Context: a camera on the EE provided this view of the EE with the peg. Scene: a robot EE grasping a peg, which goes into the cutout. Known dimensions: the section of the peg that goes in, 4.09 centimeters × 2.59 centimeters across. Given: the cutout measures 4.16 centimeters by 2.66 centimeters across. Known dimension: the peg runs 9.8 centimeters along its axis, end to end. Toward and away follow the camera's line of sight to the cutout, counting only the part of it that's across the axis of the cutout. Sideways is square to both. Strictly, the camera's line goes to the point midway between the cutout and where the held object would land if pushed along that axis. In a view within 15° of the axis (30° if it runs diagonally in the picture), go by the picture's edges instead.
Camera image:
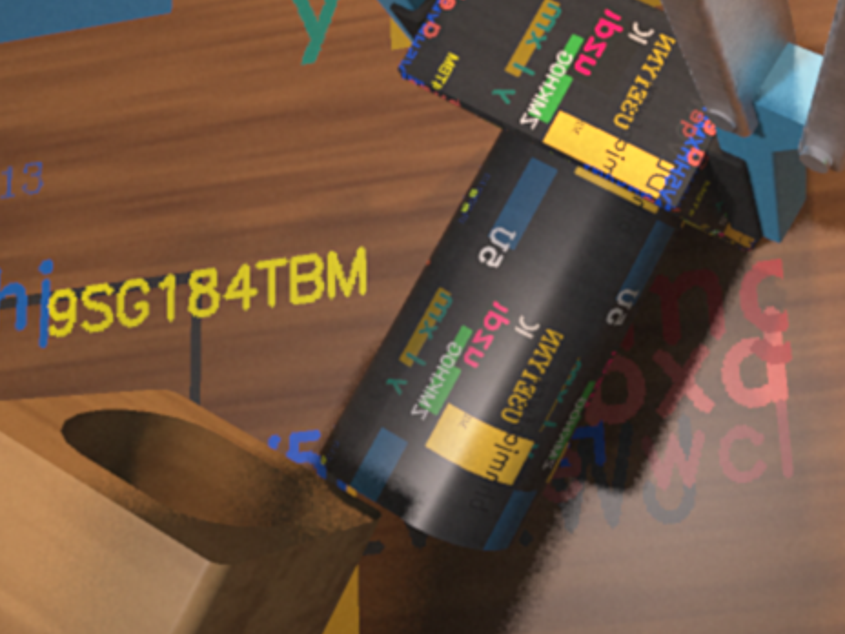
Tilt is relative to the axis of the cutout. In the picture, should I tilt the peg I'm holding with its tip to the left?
No

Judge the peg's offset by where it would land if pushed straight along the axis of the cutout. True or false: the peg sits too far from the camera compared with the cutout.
True

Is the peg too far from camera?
Yes

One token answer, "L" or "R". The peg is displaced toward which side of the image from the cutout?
R

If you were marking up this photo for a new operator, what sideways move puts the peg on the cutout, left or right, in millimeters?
Left, 36.2 mm

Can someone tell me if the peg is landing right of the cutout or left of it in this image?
It's landing right of it.
